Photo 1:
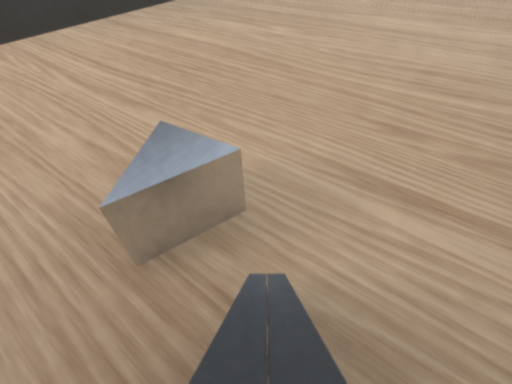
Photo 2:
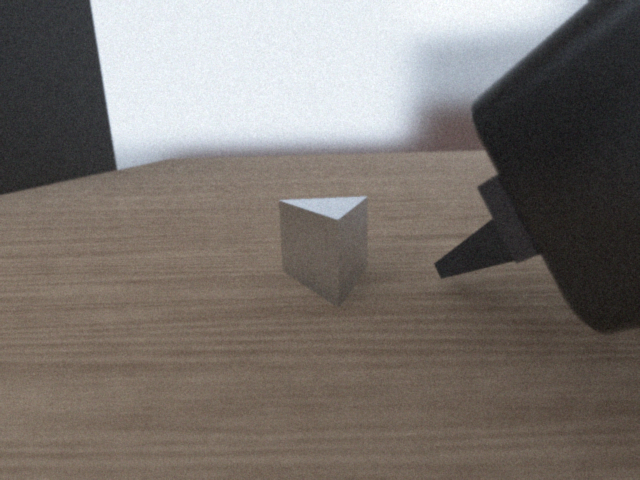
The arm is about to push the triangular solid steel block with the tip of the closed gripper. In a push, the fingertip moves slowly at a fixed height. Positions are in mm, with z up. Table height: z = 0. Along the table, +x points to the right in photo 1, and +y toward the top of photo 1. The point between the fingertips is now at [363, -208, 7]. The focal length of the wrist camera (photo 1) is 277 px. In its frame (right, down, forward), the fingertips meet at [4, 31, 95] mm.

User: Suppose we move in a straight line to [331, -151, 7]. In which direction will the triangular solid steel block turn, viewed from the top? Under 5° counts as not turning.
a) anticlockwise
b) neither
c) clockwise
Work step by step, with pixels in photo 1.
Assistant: The push goes from [267, 281] to [199, 174].
In photo 1, it goes mostly up.
The center of mass is at [181, 187]. Projected to the push's height, it's at [186, 204].
The push's line passes right of the center of mass.
Pushing up, right of the center of mass, turns it counterclockwise.
Answer: a
